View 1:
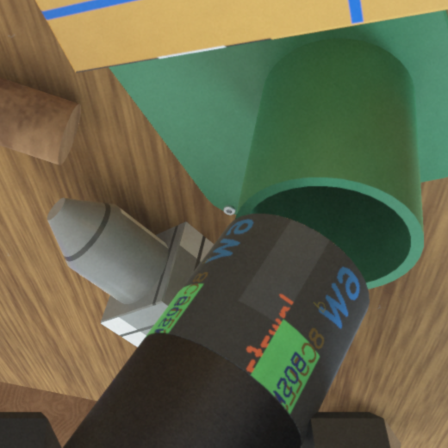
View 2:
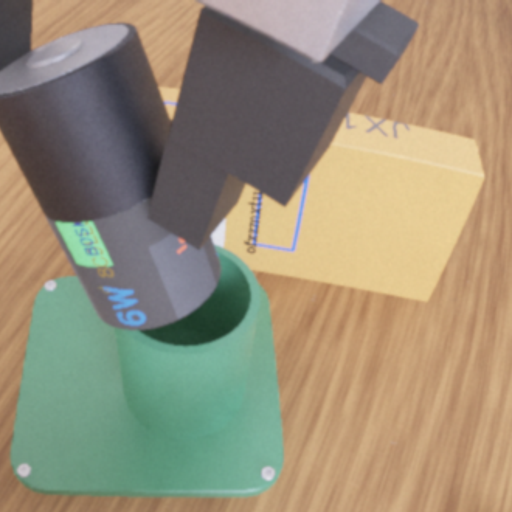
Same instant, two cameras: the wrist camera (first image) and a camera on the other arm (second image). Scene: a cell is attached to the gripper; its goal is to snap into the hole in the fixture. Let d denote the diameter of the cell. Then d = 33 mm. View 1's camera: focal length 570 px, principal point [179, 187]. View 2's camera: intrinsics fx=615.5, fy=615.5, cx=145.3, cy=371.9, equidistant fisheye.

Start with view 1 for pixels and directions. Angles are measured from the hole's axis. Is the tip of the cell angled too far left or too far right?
Too far right
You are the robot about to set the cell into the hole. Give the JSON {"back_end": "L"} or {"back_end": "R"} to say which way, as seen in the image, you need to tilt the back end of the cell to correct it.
{"back_end": "R"}
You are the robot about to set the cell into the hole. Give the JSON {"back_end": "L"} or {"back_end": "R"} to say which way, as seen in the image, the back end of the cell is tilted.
{"back_end": "L"}
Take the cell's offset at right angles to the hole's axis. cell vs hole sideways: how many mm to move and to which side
5.8 mm, right
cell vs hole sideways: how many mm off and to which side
5.8 mm, left
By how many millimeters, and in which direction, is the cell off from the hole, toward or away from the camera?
4.5 mm away from the camera
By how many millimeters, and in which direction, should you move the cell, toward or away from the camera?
4.5 mm toward the camera
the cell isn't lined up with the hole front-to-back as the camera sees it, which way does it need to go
forward, toward the camera
